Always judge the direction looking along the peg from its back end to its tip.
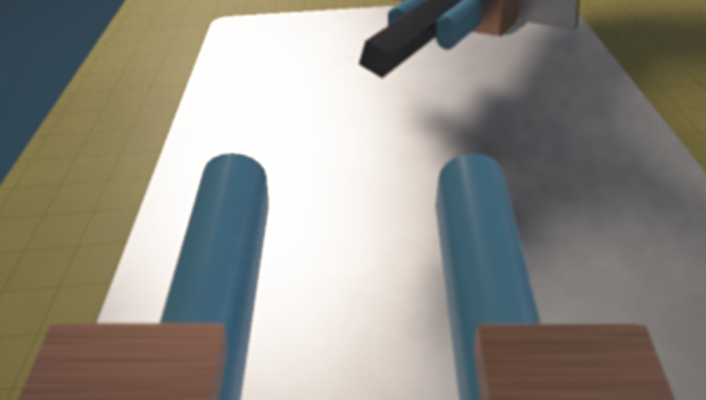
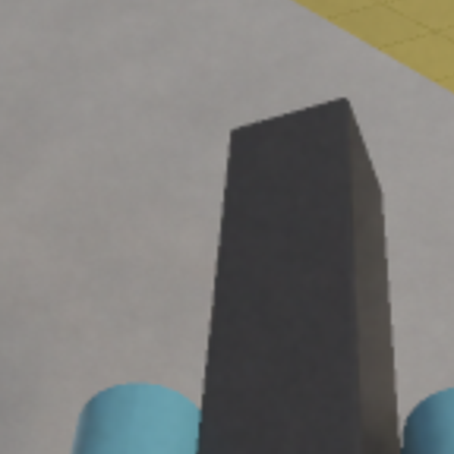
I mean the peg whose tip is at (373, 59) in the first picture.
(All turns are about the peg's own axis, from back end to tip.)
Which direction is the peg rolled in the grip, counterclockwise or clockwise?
counterclockwise

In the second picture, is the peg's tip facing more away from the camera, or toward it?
away

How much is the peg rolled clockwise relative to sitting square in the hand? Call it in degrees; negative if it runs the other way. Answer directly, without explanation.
-19
